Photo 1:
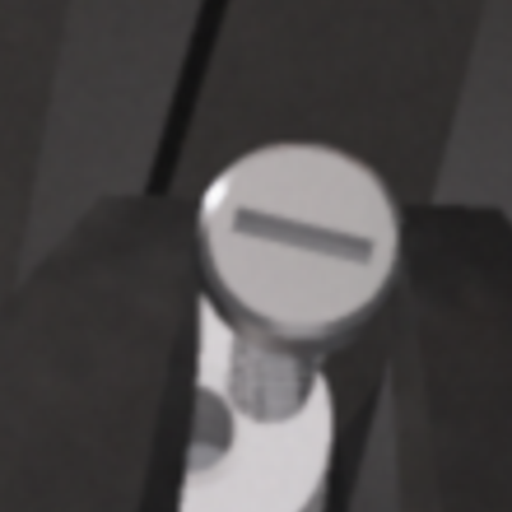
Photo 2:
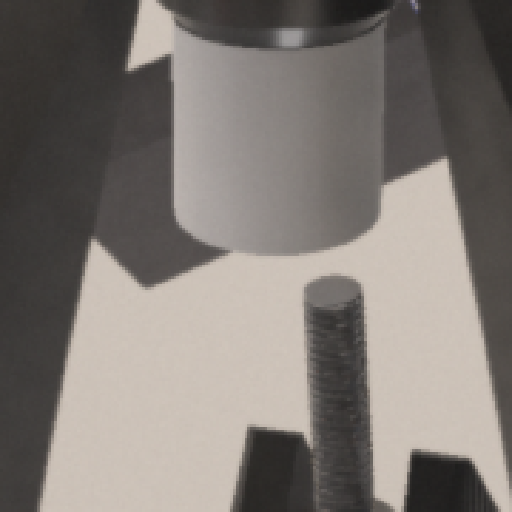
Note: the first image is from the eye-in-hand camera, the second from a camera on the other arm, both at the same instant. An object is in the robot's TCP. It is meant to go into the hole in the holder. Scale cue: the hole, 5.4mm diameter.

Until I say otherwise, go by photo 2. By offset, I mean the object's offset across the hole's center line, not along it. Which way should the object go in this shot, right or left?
It should go left.
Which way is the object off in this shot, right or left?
It's off to the right.
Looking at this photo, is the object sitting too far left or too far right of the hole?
It's sitting too far right.
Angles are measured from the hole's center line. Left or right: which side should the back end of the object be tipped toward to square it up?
Left
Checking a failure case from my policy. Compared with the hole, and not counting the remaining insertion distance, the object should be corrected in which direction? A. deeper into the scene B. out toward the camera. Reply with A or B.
A
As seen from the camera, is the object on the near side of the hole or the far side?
near
